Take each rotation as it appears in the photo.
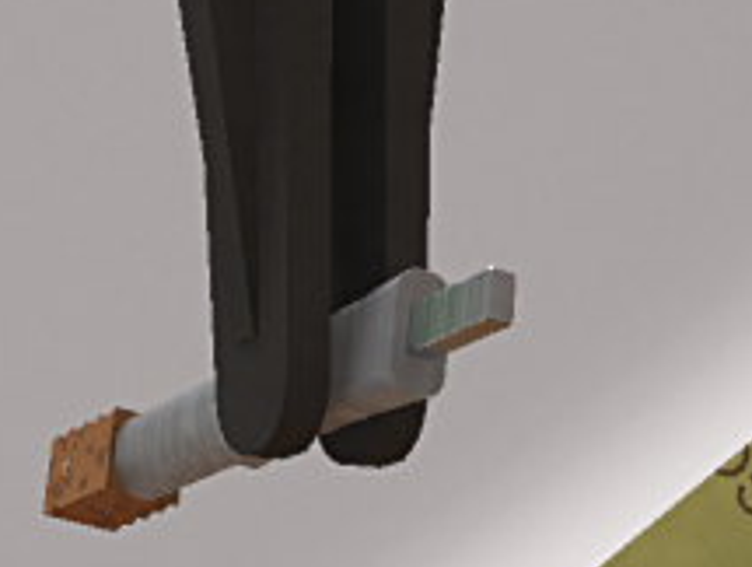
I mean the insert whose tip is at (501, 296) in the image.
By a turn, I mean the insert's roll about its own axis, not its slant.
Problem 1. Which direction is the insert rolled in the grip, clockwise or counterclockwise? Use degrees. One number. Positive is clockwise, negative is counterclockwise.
9.3

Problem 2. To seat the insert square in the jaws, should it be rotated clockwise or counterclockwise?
Counterclockwise
